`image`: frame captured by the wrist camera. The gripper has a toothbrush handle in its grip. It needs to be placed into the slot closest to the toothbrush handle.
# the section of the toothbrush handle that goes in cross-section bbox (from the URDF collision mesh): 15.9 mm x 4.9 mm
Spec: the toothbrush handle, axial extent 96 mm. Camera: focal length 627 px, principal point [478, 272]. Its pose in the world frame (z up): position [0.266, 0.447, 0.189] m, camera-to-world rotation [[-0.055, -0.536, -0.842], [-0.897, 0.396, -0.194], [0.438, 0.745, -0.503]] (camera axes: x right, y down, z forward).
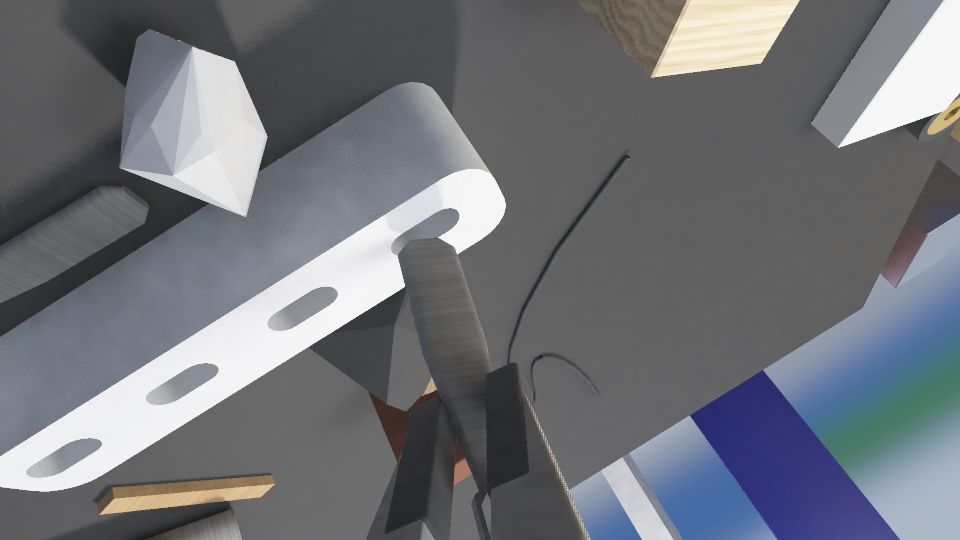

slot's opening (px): [425, 232]
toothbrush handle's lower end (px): [423, 242]
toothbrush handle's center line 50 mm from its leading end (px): [471, 403]
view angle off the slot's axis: 54°
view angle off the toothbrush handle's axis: 49°
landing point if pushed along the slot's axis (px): [418, 233]
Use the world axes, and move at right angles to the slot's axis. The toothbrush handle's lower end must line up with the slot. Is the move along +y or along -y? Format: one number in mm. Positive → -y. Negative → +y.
1.9
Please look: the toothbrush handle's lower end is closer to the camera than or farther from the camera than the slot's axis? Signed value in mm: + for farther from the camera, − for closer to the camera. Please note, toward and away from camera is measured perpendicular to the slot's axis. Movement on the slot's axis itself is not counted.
-1.0
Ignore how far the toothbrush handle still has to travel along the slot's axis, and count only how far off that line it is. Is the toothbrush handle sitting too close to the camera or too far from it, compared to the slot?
Too close
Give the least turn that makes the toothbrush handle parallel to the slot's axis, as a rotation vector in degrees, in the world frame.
[10, -5, 0]
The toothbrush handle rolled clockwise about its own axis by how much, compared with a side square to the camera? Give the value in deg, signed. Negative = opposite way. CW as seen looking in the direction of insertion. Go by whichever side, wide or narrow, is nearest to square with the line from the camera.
16
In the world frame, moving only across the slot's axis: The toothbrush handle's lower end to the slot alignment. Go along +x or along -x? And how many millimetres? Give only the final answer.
-x, 0.6 mm
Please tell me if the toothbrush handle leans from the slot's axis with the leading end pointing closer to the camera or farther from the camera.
farther
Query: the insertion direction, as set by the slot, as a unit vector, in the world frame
[0.00, 0.00, -1.00]
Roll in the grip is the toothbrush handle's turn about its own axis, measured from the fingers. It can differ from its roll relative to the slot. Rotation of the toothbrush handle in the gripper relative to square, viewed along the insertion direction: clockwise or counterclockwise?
Clockwise
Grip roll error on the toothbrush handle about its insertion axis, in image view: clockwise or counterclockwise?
clockwise
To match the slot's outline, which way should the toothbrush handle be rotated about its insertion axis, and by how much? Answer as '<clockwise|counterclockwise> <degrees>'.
counterclockwise 30
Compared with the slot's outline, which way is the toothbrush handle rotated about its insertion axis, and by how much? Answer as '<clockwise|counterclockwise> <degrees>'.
clockwise 30
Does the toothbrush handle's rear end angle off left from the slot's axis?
yes
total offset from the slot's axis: 2.0 mm
